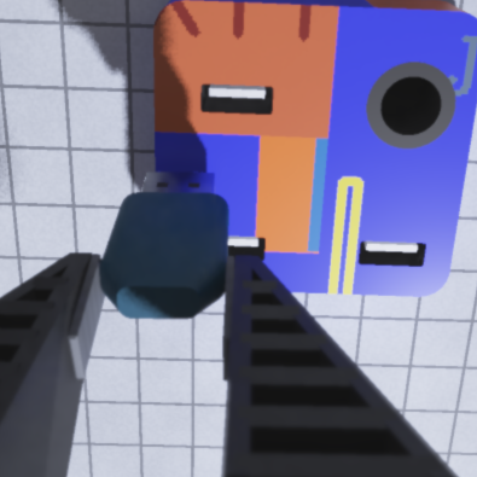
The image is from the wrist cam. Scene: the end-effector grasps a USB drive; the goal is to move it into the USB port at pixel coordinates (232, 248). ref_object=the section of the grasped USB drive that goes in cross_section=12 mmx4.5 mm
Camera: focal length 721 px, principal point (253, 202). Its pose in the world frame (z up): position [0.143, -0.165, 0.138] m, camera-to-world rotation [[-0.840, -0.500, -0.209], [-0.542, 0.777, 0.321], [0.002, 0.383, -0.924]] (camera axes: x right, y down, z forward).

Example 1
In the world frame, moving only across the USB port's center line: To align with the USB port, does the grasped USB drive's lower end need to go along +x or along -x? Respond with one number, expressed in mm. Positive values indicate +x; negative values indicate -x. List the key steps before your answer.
Move right ≈ 10.8 mm, along [-0.91, -0.41, 0.00]
Move farther from the camera ≈ 12.9 mm, along [-0.41, 0.91, 0.00]
x: 10.8 × -0.91 + 12.9 × -0.41 = -15.1 mm
So: -15.1
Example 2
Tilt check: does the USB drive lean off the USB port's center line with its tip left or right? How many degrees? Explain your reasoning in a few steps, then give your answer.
Tip at (181, 183)
30 mm back along its center line: (164, 271)
If it were straight, that would be at (161, 261)
The difference has a component of 4.2 px right
At about 7.25 px/mm, that's 4.2 / 7.25 = 0.6 mm
Its rear end leans asin(0.6 / 30) = 1° that way, so its tip points left
So: left, 1°
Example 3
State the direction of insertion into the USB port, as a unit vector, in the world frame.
[0.00, 0.00, -1.00]
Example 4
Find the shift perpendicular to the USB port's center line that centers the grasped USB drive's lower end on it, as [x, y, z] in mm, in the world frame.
[-15.1, 7.3, 0.0]
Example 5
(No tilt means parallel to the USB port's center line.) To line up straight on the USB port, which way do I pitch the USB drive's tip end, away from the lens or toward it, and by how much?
Away from the lens, 3°
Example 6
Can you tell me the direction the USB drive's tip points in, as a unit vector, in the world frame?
[0.04, -0.04, -1.00]
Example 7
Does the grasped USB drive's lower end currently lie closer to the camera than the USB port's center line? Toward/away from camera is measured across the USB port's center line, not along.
yes
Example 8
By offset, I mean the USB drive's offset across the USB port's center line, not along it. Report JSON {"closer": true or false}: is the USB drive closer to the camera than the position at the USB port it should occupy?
{"closer": true}
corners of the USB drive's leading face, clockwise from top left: (146, 171), (215, 172), (215, 195), (147, 194)
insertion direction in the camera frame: [0.00, -0.38, 0.92]
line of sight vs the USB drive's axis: 25°
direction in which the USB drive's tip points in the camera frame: [-0.01, -0.43, 0.90]
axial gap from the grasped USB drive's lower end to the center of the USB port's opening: 3.3 mm
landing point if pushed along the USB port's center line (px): (182, 176)
